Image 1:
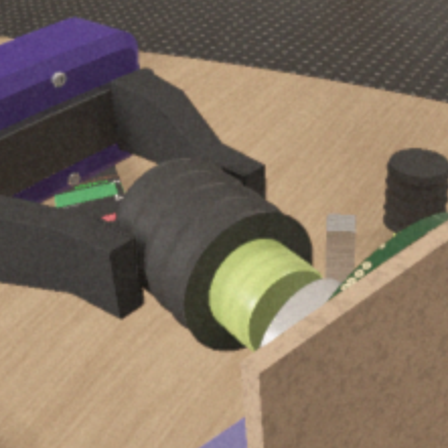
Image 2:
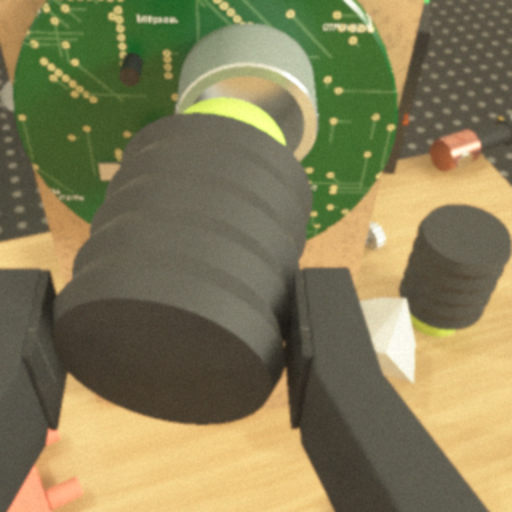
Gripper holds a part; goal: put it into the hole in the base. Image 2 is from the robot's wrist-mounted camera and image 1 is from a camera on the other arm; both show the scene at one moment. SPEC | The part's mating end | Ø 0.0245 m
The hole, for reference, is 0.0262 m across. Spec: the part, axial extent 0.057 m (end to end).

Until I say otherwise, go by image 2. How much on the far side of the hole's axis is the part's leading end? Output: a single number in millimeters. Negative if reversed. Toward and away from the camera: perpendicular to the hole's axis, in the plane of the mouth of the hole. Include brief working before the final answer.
Image 2: tip at (229, 144), hole at (245, 128)
Image 1: tip at (289, 314), hole at (303, 341)
Let g be the gap along the axis, d the offset away from image 2's camera, and s the offset to the right in image 2
s ≈ -3.4 mm
In image 2 it looks 3.4 mm out along the axis: 0.59 g + 0.81 d + 0.02 s = 3.4
In image 1 it looks 6.3 mm out along the axis: 0.86 g - 0.4 d + 0.33 s = 6.3
Solving: g = 7.9 mm, d = -1.5 mm
=> -1.5
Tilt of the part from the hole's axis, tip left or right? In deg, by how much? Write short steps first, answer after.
Tip at (229, 144)
50 mm back along its center line: (171, 334)
If it were straight, that would be at (221, 334)
The difference has a component of 51.2 px left
At about 6.07 px/mm, that's 51.2 / 6.07 = 8.4 mm
Its tail end leans asin(8.4 / 50) = 10° that way, so its tip points right
=> Right, 10 degrees
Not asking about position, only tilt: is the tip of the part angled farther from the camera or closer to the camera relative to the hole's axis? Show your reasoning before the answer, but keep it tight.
If it were straight, the part would be seen about 38° from end-on
It's seen about 40° from end-on
Its tail end leans 40 - 38 = 2° farther from the camera, so its tip points closer to the camera
=> Closer
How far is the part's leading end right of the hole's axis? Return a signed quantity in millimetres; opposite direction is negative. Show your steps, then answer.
Tip at (229, 144), hole at (245, 128)
Gap along the axis ≈ 7.9 mm
Pushed straight in, it lands at (230, 122)
Its miss has a component of 15.2 px left
Scale that way ≈ 4.5 px/mm
Offset = 15.2 / 4.5 = 3.4 mm
=> -3.4
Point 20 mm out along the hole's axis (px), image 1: (243, 304)
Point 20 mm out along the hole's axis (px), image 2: (244, 187)
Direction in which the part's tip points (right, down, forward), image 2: [0.20, -0.75, 0.63]
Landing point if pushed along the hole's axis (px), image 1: (313, 329)
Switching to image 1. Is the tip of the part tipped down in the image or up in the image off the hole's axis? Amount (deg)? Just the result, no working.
Down, 6 degrees
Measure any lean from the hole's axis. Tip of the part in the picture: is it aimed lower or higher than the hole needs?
lower
